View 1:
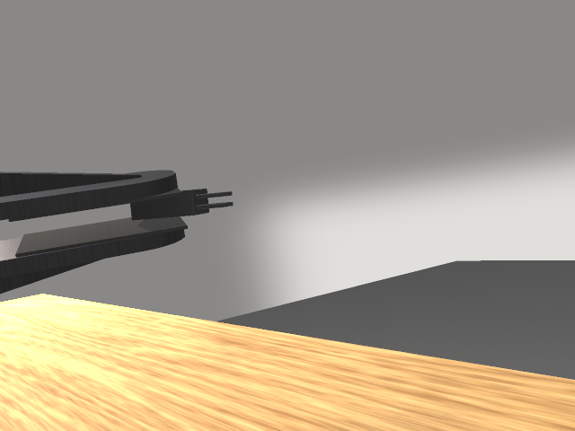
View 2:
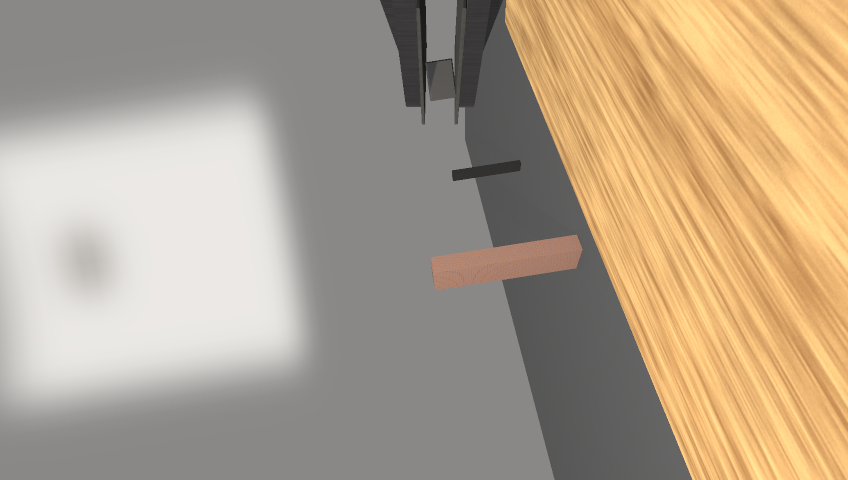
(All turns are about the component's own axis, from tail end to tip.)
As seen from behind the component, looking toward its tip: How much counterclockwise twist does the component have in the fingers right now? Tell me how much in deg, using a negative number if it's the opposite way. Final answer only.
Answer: 8.5
